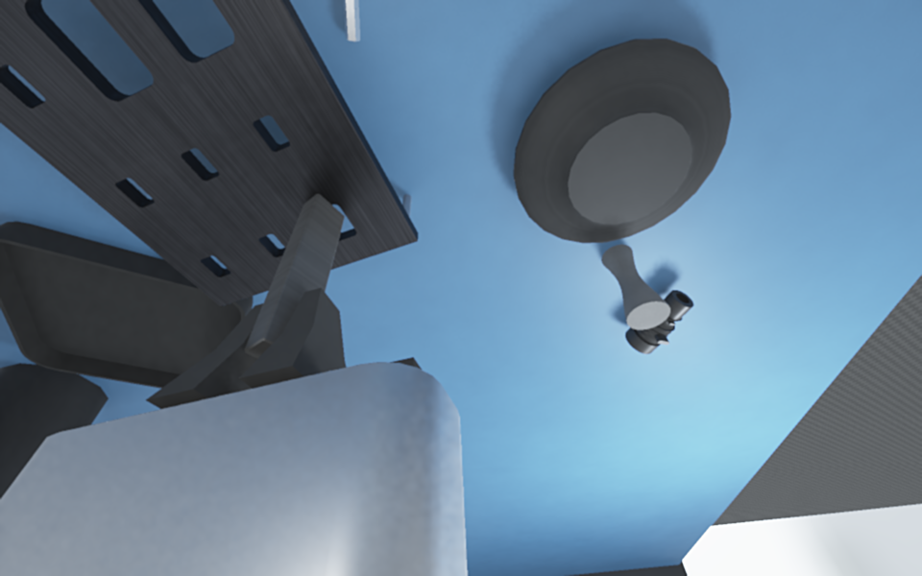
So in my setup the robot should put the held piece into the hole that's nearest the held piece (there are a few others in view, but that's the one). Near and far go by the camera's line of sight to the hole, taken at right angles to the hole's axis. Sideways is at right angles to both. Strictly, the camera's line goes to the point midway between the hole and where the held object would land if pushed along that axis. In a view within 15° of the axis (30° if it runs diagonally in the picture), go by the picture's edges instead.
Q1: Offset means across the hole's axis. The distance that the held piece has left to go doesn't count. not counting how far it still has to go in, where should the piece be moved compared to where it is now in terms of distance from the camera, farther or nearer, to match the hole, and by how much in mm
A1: farther, 5.2 mm
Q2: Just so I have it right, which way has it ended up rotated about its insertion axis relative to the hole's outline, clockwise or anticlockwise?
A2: Anticlockwise
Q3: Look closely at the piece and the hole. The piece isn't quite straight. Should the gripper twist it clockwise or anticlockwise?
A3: clockwise
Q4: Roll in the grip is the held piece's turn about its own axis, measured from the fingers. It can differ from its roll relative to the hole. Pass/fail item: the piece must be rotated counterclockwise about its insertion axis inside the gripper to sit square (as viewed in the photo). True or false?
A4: False
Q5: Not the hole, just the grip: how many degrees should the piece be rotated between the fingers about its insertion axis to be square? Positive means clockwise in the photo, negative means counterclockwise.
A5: 19°
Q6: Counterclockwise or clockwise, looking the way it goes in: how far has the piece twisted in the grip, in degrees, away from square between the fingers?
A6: counterclockwise, 19 degrees
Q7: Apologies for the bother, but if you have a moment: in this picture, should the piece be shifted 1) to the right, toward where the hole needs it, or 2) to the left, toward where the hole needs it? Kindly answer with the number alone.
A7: 1
